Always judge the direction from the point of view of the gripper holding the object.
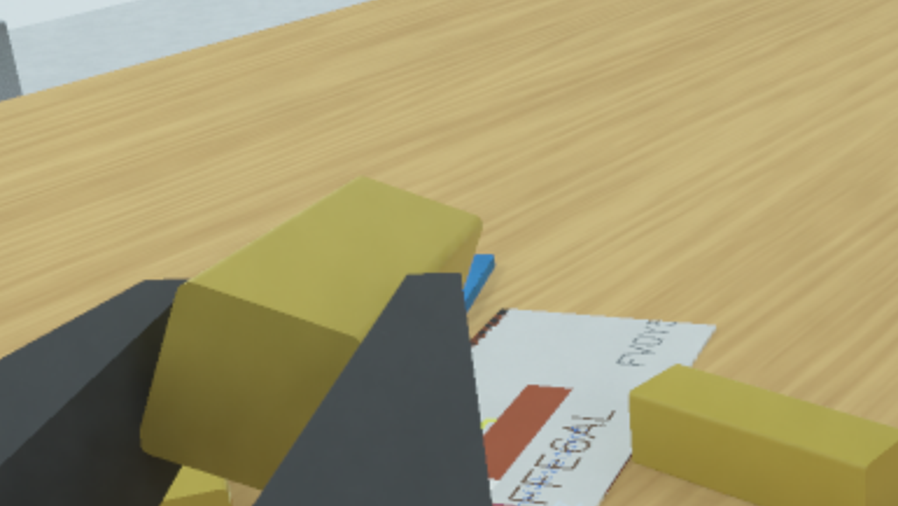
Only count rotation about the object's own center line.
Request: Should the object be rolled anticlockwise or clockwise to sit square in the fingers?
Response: anticlockwise
